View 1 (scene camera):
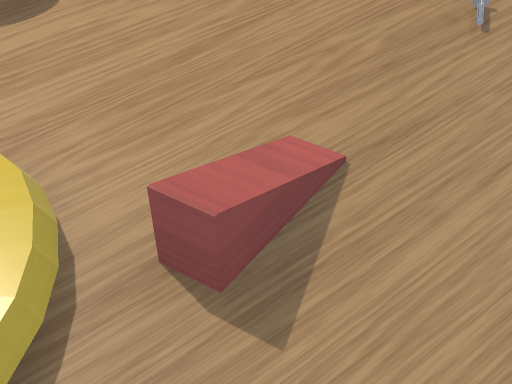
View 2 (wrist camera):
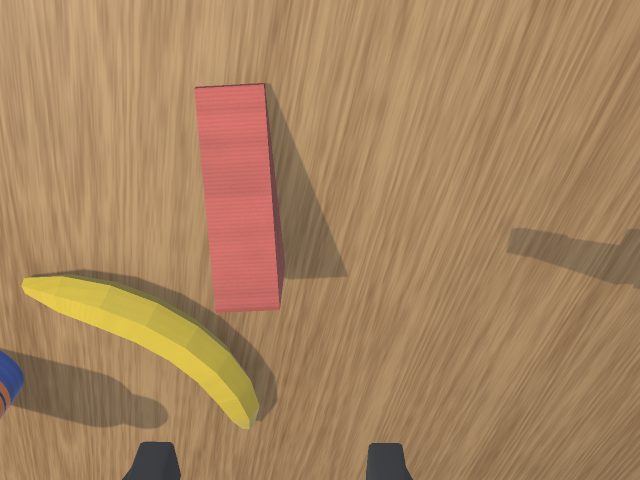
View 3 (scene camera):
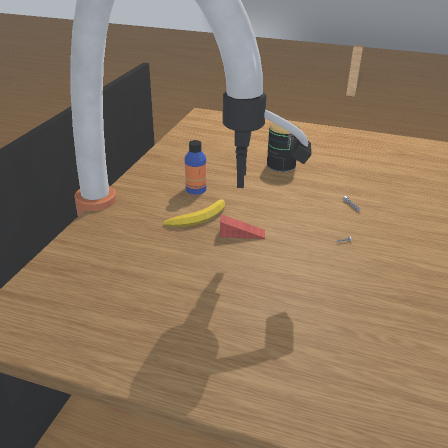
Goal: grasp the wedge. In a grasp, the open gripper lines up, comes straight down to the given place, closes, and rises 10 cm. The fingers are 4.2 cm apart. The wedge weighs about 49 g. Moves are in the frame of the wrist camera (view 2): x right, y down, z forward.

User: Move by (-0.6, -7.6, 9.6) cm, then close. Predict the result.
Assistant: A finger hits the wedge on the way in.

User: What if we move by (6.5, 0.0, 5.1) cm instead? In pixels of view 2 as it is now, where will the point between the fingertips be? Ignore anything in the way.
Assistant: (483, 386)

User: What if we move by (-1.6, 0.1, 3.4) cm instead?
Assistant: (230, 408)

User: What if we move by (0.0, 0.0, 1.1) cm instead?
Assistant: (278, 439)

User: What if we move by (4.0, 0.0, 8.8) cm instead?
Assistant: (392, 358)

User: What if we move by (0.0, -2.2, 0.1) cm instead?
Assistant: (273, 358)

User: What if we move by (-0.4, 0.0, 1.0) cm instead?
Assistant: (261, 439)
